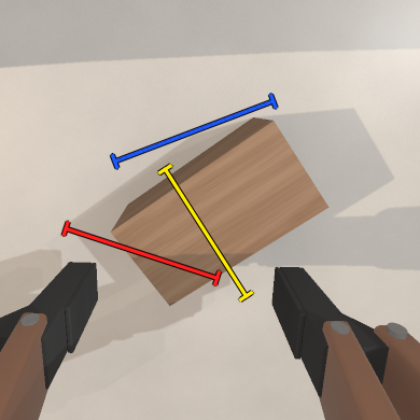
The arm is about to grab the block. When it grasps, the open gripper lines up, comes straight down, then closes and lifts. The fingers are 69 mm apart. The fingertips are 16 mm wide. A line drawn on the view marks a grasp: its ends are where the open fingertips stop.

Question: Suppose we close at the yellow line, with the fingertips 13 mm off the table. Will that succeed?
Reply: Yes
